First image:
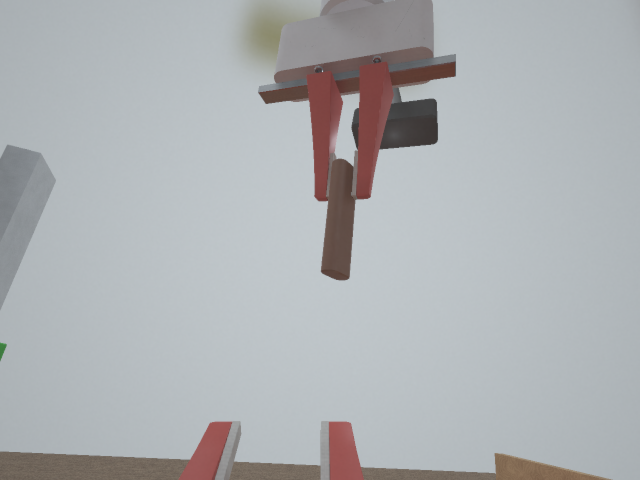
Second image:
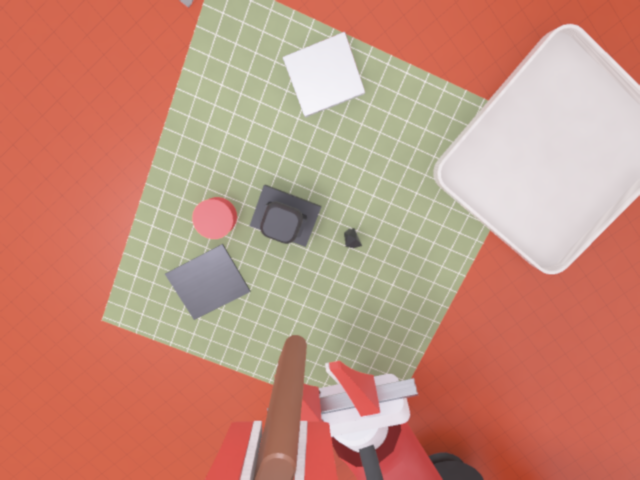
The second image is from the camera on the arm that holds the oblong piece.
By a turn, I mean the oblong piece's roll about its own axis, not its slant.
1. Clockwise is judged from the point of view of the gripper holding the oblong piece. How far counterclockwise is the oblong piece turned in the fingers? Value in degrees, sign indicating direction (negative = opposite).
-20
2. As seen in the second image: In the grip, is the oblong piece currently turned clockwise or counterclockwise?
Clockwise
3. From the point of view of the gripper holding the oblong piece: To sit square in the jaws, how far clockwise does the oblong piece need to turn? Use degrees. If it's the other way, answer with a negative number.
-20
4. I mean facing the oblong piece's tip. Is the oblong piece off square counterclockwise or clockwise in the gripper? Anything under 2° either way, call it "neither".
Counterclockwise
